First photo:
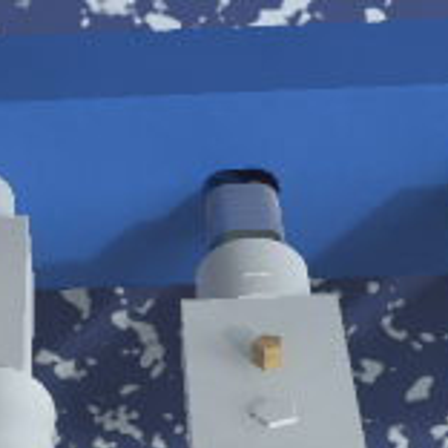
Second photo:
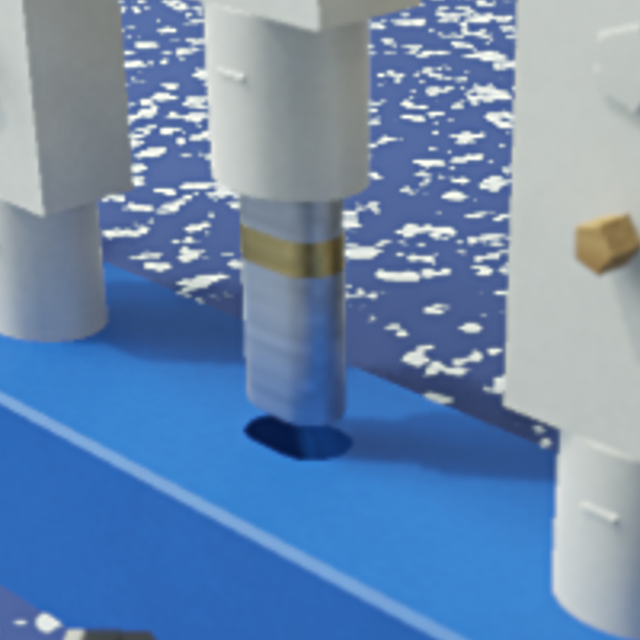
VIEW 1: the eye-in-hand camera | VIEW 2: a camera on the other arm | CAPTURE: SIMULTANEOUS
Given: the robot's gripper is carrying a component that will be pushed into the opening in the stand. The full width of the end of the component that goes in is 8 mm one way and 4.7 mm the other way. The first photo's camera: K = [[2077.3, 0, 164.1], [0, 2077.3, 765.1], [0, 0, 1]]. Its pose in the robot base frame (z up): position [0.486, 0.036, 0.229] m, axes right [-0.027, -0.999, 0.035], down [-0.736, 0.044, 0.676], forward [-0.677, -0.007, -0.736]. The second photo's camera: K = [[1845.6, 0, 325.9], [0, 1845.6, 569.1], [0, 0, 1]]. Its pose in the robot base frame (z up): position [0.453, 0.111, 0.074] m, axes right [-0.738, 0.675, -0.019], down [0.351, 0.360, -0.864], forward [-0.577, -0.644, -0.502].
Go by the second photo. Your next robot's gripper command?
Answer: It's lined up and straight, so guide it straight in.
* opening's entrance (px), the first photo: (240, 191)
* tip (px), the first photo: (241, 202)
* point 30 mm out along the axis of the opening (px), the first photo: (258, 333)
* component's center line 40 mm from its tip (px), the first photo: (267, 401)
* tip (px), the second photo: (297, 405)
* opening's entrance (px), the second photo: (297, 436)
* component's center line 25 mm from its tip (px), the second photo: (286, 42)
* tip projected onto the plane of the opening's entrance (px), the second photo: (297, 436)
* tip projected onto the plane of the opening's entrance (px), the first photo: (240, 191)
